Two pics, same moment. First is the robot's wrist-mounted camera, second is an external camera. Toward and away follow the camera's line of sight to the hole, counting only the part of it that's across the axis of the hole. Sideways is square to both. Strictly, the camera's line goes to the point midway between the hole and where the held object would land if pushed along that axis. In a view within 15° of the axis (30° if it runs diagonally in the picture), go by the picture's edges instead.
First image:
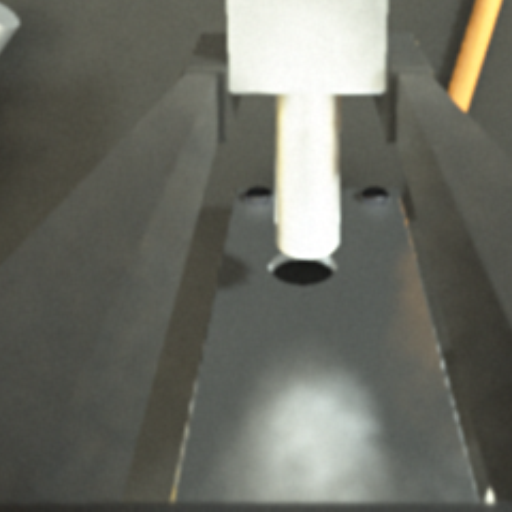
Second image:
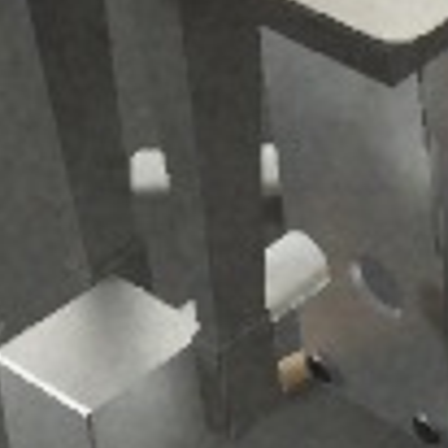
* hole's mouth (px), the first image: (302, 266)
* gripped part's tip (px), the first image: (307, 239)
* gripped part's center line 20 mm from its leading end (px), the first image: (307, 120)
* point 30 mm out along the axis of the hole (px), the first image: (302, 105)
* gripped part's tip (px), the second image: (306, 259)
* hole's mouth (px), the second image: (376, 284)
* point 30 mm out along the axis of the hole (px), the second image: (240, 389)
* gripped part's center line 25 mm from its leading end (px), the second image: (186, 343)
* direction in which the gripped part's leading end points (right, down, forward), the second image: [0.64, -0.39, 0.66]
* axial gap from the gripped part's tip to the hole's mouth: 13 mm
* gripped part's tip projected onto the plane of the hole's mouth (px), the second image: (364, 216)
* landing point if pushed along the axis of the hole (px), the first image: (307, 314)
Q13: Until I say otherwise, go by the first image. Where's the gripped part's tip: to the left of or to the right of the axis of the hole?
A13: right
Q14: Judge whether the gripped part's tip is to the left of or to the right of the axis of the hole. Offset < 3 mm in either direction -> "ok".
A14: ok
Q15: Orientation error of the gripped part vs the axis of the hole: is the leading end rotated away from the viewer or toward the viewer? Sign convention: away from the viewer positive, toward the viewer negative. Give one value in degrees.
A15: 2.4
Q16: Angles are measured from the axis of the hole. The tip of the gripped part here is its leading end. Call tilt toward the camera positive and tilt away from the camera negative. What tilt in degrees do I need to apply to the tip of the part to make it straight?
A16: +2.4°
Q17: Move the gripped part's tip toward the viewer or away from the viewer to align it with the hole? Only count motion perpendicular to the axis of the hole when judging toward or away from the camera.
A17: away
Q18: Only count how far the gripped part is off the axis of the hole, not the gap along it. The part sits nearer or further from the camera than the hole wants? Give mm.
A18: Nearer, 14 mm.
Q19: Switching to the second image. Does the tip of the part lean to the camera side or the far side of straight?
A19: It leans to the far side, by 1.8°.
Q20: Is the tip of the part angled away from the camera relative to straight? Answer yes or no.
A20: yes
